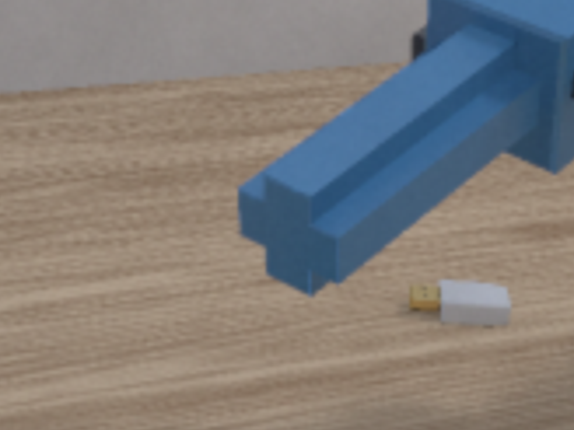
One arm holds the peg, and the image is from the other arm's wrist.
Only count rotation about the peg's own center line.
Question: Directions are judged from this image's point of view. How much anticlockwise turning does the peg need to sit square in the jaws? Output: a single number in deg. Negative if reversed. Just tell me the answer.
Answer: 10.0
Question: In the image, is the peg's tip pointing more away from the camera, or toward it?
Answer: Toward
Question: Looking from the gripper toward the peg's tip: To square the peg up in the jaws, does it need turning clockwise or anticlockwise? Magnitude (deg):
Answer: Clockwise, 10.0°
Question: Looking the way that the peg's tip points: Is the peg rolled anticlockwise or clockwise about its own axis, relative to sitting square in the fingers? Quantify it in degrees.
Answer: Anticlockwise, 10.0°
